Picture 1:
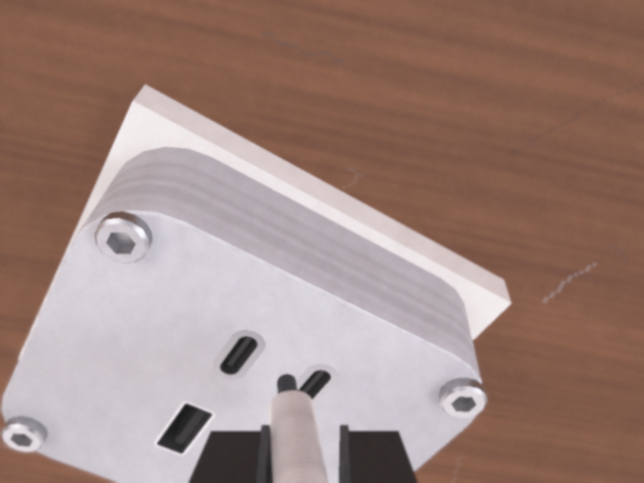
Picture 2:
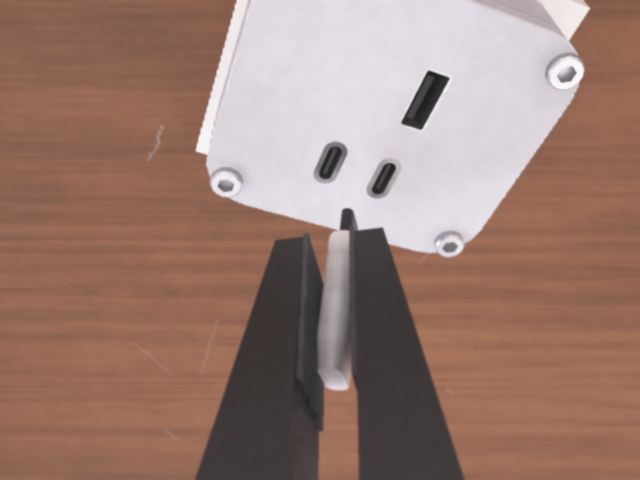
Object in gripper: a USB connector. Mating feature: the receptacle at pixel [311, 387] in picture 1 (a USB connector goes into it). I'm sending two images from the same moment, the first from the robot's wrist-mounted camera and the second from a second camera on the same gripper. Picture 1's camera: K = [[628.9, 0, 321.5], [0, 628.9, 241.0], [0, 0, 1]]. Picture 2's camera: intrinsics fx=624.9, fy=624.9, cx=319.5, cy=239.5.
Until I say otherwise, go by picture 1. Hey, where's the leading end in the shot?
(287, 400)
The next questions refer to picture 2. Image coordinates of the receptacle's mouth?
(330, 163)
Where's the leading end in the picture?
(350, 218)
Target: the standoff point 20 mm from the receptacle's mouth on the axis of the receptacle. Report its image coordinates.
(332, 225)
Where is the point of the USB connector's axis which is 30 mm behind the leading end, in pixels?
(335, 355)
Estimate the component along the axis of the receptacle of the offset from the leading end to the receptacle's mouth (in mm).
9.4 mm
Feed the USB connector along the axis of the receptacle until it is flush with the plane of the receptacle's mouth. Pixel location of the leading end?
(348, 191)
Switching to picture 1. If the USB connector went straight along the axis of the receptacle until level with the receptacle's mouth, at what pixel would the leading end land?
(293, 348)
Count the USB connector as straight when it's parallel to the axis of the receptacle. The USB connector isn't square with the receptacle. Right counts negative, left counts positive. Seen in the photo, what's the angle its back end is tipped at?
-8.7°
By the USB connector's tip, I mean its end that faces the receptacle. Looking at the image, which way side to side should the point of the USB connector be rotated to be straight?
Right
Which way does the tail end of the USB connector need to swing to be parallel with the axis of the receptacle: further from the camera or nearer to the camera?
further
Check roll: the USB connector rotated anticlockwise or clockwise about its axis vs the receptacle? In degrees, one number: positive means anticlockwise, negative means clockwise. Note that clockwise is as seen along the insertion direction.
30.9
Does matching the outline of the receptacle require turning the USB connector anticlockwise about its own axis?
no
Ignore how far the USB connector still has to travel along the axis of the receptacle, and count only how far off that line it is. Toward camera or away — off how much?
7.7 mm toward the camera.
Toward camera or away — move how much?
7.7 mm away from the camera.
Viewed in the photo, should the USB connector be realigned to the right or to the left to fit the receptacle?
Right
